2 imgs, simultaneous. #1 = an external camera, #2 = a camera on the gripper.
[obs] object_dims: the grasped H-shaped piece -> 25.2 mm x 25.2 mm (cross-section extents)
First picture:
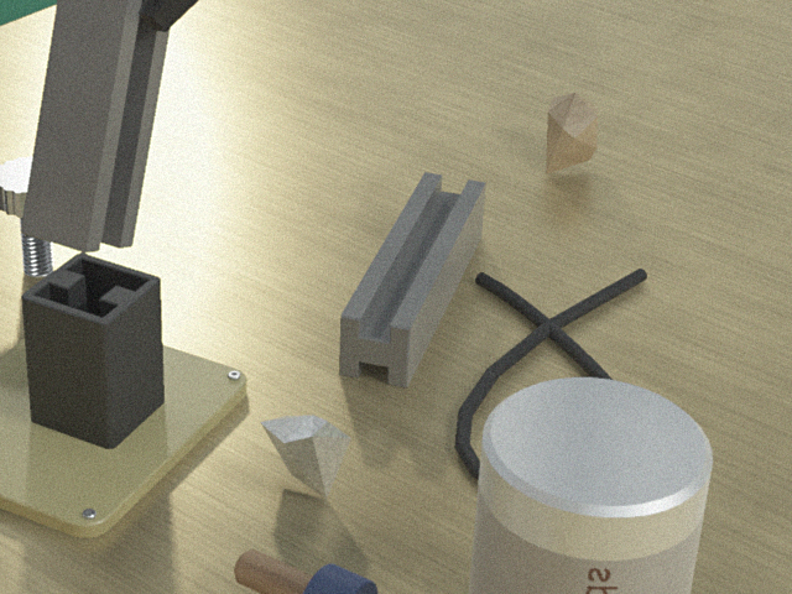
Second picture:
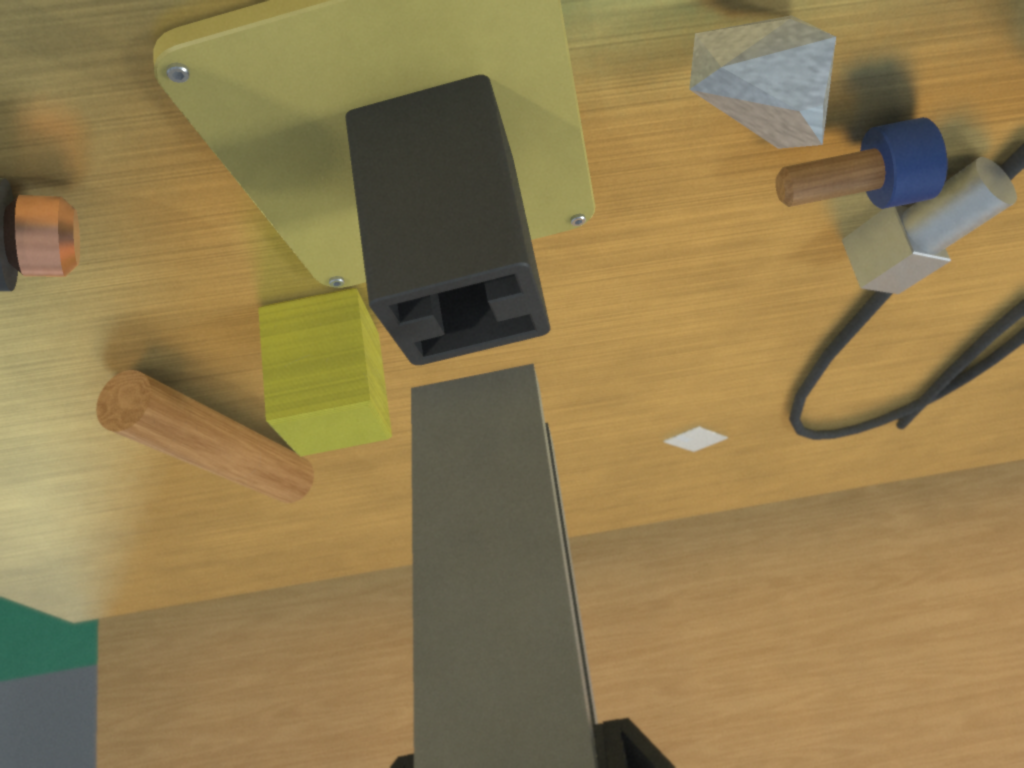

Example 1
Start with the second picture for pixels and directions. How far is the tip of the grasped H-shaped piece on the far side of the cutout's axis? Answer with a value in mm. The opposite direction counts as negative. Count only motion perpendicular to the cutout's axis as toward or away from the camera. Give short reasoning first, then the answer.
The second picture: leading end at (485, 415), cutout at (465, 319)
The first picture: leading end at (76, 240), cutout at (91, 286)
Let g be the gap along the axis, d the offset away from the second picture's camera, and s the offset to the right in the second picture
s ≈ 0.5 mm
In the second picture it looks 20.4 mm out along the axis: 0.88 g + 0.47 d = 20.4
In the first picture it looks 14.6 mm out along the axis: 0.85 g - 0.37 d - 0.37 s = 14.6
Solving: g = 20.0 mm, d = 6.0 mm
Answer: 6.0

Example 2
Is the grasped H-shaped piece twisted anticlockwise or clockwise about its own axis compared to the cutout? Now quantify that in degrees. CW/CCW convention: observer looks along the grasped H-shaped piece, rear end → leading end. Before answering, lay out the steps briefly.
Across its leading end, its midline runs from (429, 425) to (540, 404)
Matched to the cutout, that would run from (430, 427) to (540, 402)
So it's rolled about 2° clockwise
Answer: 2 deg clockwise

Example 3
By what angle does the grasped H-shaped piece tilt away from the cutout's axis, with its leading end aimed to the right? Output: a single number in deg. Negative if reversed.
4

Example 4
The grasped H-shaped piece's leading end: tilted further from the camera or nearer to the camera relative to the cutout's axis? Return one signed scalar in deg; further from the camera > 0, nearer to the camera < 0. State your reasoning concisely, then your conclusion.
If it were straight, the grasped H-shaped piece would be seen about 68° from end-on
It's seen about 47° from end-on
Its rear end leans 68 - 47 = 21° nearer to the camera, so its leading end points further from the camera
Answer: 21
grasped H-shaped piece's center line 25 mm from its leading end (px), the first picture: (89, 162)
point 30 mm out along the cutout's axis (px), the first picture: (87, 205)
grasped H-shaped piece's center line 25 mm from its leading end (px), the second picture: (493, 510)
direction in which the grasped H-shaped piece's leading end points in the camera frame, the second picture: [-0.09, -0.70, 0.71]
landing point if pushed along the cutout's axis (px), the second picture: (470, 332)
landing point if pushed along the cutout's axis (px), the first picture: (80, 294)
